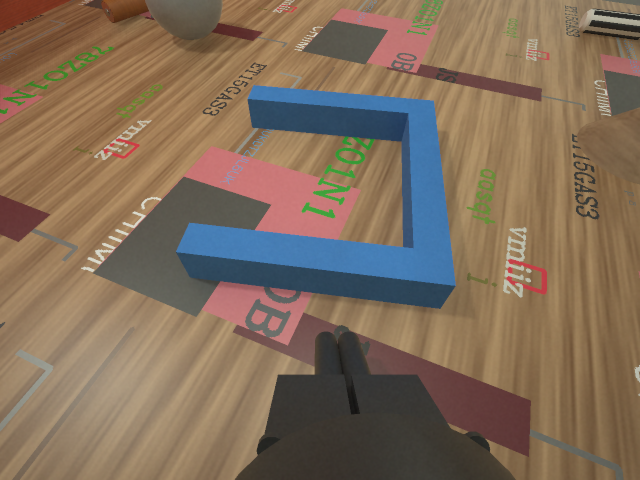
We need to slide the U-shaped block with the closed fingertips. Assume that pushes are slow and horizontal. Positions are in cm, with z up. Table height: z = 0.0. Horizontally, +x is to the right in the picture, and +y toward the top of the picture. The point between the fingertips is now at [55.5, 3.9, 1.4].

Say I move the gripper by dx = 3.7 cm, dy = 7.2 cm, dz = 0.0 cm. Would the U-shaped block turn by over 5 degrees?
Yes.
